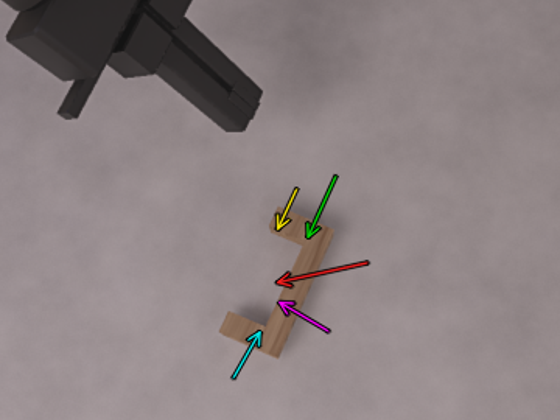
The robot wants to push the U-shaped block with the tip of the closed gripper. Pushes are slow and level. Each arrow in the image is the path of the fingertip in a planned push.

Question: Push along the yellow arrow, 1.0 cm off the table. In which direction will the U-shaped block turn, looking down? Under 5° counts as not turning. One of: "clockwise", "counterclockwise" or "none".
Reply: counterclockwise

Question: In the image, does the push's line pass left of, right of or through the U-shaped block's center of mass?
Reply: Left of it

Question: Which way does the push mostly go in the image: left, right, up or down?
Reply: down

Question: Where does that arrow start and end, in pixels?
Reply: From (296, 189) to (278, 228)
